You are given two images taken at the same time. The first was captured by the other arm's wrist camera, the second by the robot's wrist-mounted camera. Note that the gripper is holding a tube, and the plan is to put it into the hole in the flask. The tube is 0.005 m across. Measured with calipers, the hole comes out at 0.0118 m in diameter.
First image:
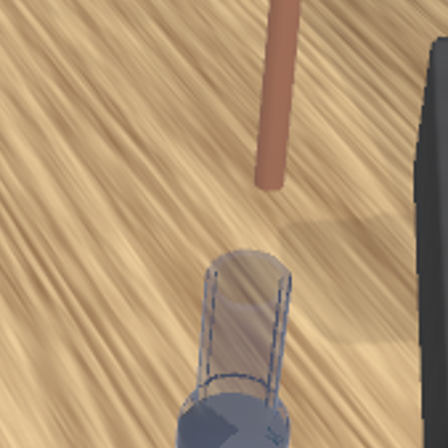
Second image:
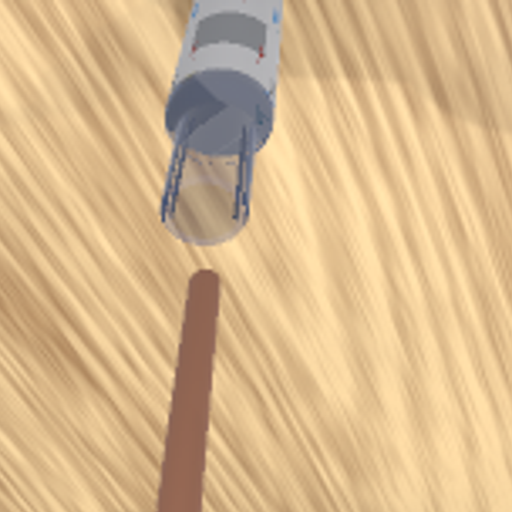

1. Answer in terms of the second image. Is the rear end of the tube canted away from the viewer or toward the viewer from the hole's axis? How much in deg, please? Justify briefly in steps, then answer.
If it were straight, the tube would be seen about 35° from end-on
It's seen about 23° from end-on
Its rear end leans 35 - 23 = 12° toward the viewer, so its tip points away from the viewer
Final answer: 12° toward
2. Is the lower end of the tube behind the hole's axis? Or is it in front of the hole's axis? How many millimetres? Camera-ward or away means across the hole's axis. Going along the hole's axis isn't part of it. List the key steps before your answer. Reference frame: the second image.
The second image: tip at [204, 283], hole at [204, 211]
The first image: tip at [268, 183], hole at [248, 279]
Let g be the gap along the axis, d the offset away from the second image's camera, and s the offset to the right in the second image
s ≈ 1.7 mm
In the second image it looks 11.7 mm out along the axis: 0.51 g + 0.86 d - 0.01 s = 11.7
In the first image it looks 15.9 mm out along the axis: 0.7 g - 0.71 d + 0.04 s = 15.9
Solving: g = 22.8 mm, d = 0.1 mm
Final answer: 0.1 mm behind
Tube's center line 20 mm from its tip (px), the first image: [278, 75]
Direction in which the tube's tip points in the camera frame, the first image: [-0.09, 0.91, 0.40]
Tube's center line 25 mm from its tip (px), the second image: [196, 351]
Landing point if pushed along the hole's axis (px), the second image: [214, 213]
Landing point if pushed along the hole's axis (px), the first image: [258, 280]
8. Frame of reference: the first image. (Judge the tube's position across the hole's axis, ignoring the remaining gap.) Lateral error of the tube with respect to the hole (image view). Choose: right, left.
Right
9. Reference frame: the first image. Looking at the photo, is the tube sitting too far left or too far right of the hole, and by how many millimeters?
Too far right, 1.7 mm
